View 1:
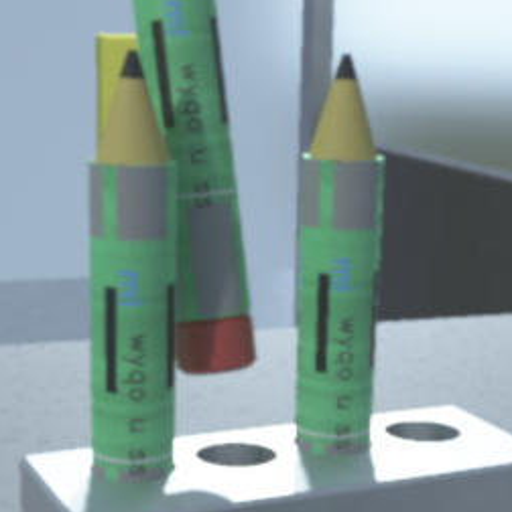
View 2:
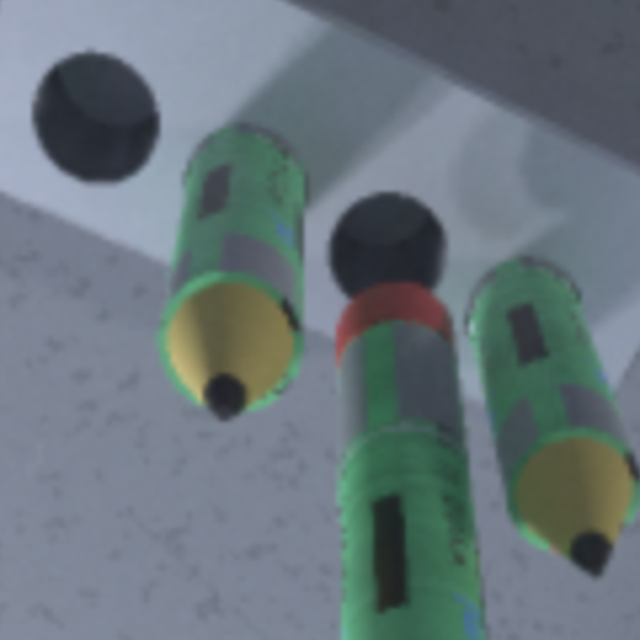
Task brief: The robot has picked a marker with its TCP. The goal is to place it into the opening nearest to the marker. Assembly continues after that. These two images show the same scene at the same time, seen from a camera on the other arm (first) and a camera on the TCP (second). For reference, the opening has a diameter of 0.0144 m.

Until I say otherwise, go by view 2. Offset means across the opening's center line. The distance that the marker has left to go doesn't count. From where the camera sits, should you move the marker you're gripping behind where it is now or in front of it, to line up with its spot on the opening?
In front
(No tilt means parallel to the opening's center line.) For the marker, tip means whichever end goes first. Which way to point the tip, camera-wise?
Away from the camera.
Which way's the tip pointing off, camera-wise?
Toward the camera.
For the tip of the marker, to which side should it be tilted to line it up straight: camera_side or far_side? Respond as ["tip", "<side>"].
["tip", "far_side"]
